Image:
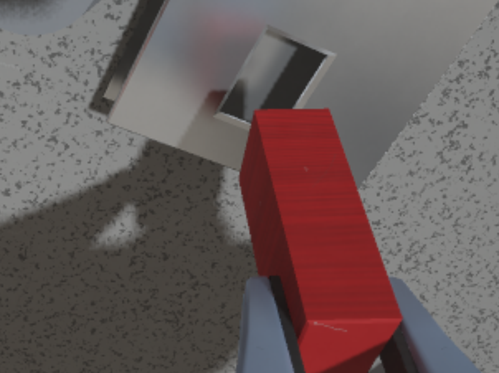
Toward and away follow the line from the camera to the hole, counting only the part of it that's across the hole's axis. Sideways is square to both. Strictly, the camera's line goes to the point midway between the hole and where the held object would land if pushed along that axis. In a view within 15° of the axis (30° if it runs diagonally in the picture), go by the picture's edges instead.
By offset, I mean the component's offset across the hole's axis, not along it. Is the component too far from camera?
Yes
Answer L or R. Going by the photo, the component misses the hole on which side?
L
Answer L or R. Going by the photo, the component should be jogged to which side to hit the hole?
R
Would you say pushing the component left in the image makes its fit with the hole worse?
Yes
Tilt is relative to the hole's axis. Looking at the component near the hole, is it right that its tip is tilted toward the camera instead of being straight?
Yes
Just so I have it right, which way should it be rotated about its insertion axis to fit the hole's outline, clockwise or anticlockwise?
Clockwise
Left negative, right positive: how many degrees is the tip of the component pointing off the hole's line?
9°
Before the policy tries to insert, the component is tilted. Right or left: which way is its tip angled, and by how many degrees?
Right, 9 degrees
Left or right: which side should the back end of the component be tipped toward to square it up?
Right
